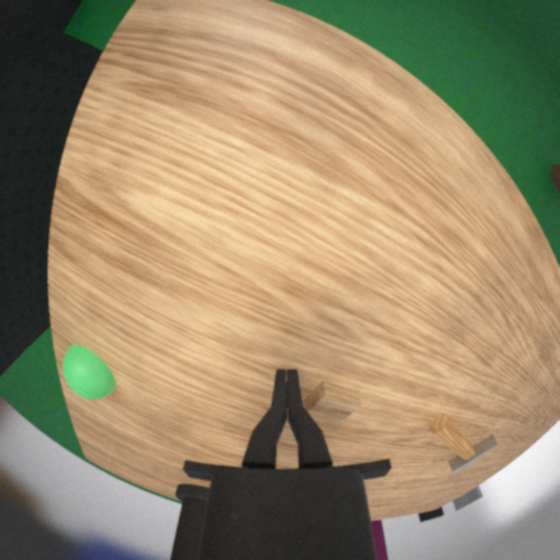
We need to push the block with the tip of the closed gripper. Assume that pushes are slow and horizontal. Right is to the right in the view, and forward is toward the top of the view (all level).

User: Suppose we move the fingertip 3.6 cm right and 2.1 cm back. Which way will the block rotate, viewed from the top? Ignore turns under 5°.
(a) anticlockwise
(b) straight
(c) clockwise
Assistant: c

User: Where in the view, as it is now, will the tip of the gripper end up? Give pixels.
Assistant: (340, 397)

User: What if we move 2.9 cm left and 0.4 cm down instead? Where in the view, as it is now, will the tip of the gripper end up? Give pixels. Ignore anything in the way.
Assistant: (239, 371)
